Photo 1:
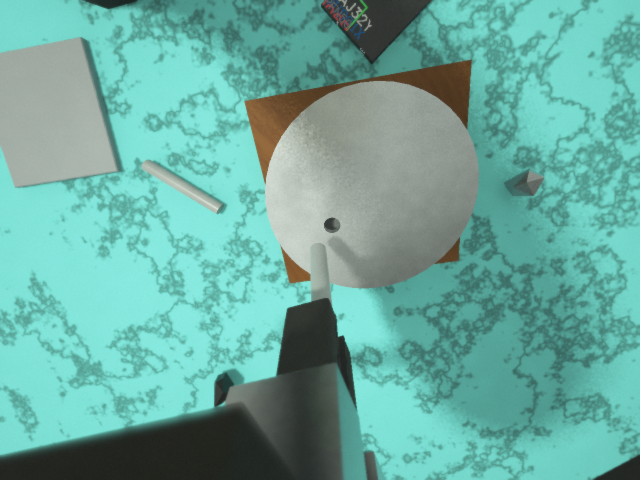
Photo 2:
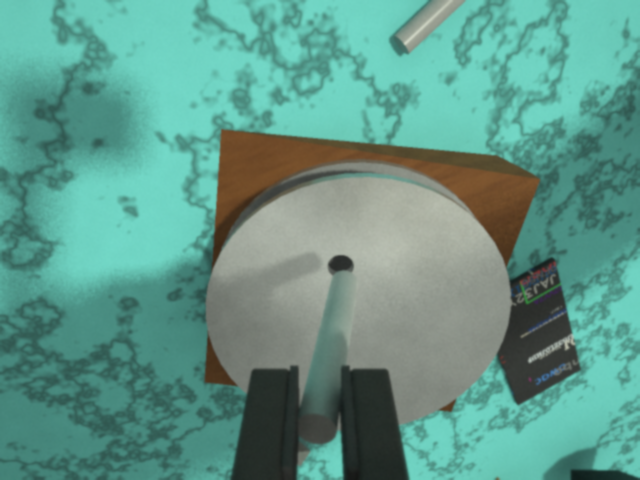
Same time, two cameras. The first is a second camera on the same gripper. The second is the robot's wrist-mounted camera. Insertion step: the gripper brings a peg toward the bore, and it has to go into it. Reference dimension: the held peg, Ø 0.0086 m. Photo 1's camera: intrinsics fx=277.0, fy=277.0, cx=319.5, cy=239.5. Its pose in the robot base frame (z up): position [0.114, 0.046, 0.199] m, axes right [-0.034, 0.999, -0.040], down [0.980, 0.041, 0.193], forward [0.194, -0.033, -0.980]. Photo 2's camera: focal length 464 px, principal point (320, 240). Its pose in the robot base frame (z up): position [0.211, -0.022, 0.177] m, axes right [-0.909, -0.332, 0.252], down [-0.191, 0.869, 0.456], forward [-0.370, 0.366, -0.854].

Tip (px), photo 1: (318, 249)
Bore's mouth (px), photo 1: (332, 225)
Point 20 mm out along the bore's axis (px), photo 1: (333, 240)
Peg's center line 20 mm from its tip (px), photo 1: (319, 275)
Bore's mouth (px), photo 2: (340, 266)
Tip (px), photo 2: (344, 282)
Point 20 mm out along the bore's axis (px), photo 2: (343, 295)
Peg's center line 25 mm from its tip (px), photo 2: (335, 329)
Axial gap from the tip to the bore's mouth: 26.0 mm
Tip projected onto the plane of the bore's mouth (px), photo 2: (341, 245)
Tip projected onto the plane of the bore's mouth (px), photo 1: (318, 229)

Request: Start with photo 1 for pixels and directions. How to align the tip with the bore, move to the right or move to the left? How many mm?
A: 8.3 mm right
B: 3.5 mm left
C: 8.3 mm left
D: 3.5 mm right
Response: A

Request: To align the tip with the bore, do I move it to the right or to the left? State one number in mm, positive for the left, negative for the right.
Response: -8.3

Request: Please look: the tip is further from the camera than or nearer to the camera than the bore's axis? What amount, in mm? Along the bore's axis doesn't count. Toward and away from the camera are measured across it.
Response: Further, 2.3 mm

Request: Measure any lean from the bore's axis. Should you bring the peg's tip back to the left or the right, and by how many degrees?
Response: The right, 2.1°

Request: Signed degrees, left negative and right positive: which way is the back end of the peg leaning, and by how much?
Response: +2.1°

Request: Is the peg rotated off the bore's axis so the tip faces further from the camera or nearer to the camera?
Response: Nearer

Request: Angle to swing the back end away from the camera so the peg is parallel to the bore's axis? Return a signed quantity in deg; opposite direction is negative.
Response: -8.1

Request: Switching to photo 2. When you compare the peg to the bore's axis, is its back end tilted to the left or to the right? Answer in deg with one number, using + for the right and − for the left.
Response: -8.3
